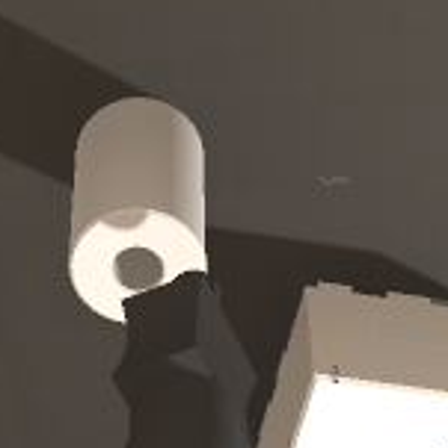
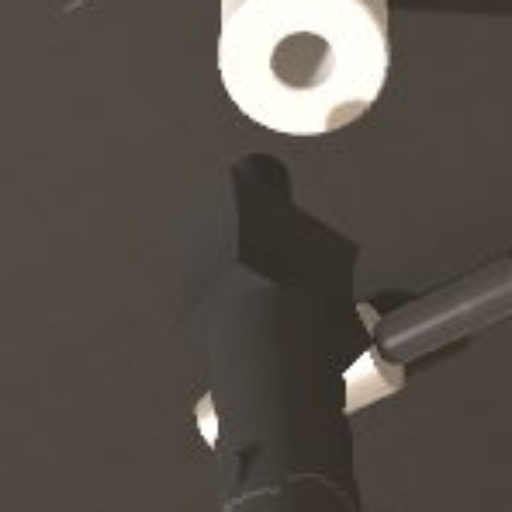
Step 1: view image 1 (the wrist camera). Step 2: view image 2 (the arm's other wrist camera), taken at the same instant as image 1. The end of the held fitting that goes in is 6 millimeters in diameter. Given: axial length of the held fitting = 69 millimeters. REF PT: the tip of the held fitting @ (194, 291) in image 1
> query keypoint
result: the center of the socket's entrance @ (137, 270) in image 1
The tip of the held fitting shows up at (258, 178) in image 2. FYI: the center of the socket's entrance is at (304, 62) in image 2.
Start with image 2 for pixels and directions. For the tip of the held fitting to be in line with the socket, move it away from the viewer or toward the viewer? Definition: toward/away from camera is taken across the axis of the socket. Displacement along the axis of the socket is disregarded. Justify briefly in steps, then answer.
Image 2: tip at (258, 178), socket at (304, 62)
Image 1: tip at (194, 291), socket at (137, 270)
Let g be the gap along the axis, d the offset away from image 2's camera, and s the offset to the right in image 2
s ≈ -4.4 mm
In image 2 it looks 10.6 mm out along the axis: 0.53 g + 0.85 d + 0.02 s = 10.6
In image 1 it looks 2.2 mm out along the axis: 0.58 g - 0.74 d - 0.34 s = 2.2
Solving: g = 9.6 mm, d = 6.6 mm
So: Toward
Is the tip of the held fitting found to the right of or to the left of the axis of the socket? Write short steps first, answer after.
Tip at (258, 178), socket at (304, 62)
Gap along the axis ≈ 9.5 mm
Pushed straight in, it lands at (260, 121)
Its miss has a component of 43.7 px to the left
Scale that way ≈ 9.99 px/mm
Offset = 43.7 / 9.99 = 4.4 mm
So: Left
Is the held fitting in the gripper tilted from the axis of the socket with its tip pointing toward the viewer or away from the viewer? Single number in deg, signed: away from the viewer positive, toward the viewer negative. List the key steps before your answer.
If it were straight, the held fitting would be seen about 35° from end-on
It's seen about 36° from end-on
Its rear end leans 36 - 35 = 1° away from the viewer, so its tip points toward the viewer
So: -1
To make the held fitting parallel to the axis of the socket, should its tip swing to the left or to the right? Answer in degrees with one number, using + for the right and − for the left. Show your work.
Tip at (258, 178)
30 mm back along its center line: (278, 388)
If it were straight, that would be at (254, 386)
The difference has a component of 24.1 px to the right
At about 11.39 px/mm, that's 24.1 / 11.39 = 2.1 mm
Its rear end leans asin(2.1 / 30) = 4° that way, so its tip points to the left
So: +4
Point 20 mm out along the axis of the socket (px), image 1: (134, 375)
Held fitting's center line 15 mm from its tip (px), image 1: (188, 369)
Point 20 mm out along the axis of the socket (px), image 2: (304, 186)
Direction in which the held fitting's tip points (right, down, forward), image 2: [-0.07, -0.79, 0.61]
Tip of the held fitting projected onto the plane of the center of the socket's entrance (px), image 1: (193, 242)
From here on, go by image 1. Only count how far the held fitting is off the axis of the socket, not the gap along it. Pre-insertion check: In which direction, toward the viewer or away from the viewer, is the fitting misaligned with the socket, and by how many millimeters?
Toward the viewer, 3.9 mm
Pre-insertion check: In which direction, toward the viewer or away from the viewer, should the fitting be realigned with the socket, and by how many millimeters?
Away from the viewer, 3.9 mm
